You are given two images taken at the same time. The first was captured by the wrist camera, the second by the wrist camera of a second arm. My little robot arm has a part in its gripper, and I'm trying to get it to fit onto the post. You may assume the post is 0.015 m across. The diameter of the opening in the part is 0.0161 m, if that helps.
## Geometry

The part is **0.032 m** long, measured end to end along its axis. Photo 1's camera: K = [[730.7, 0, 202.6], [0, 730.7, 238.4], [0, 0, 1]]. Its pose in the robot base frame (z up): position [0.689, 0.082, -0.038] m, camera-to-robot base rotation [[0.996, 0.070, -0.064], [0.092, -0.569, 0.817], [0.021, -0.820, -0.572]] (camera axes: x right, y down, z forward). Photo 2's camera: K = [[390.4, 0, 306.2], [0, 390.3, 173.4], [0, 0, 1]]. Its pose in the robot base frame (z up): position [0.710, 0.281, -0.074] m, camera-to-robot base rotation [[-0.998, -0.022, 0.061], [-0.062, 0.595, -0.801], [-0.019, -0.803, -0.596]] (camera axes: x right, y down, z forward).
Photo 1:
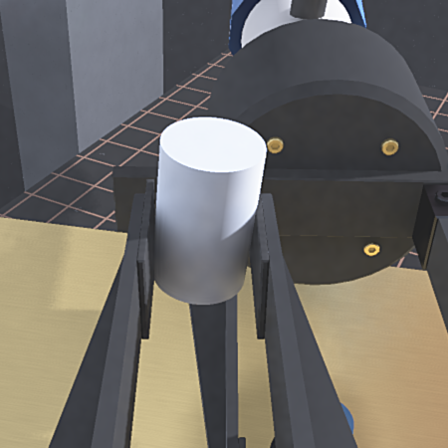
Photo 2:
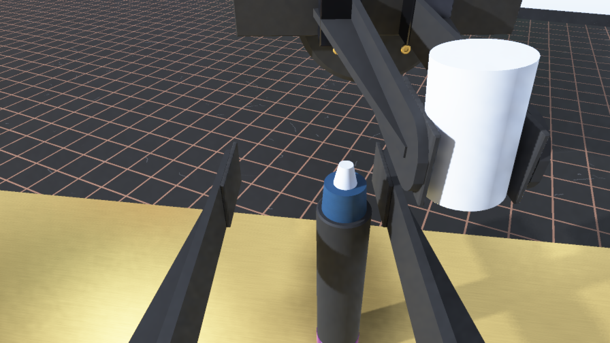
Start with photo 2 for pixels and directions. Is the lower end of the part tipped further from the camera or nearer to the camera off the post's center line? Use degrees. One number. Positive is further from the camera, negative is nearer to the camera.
-1
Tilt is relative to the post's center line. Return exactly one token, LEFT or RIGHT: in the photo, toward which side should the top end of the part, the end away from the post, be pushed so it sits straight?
RIGHT
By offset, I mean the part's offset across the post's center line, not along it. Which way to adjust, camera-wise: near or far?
Far.
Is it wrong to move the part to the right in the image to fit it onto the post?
Yes
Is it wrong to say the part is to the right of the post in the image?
No
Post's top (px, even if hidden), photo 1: (323, 395)
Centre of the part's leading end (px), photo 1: (198, 273)
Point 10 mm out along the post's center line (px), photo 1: (330, 357)
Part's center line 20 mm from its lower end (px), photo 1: (207, 196)
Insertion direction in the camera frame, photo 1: [-0.02, 0.82, 0.57]
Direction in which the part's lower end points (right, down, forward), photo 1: [-0.09, 0.79, 0.61]
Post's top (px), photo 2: (346, 164)
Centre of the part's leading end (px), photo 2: (461, 185)
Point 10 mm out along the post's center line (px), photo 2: (347, 136)
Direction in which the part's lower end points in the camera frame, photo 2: [0.09, 0.83, 0.56]
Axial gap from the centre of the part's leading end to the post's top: 10.1 mm
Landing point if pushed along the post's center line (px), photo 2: (452, 216)
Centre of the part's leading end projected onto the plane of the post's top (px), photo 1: (197, 310)
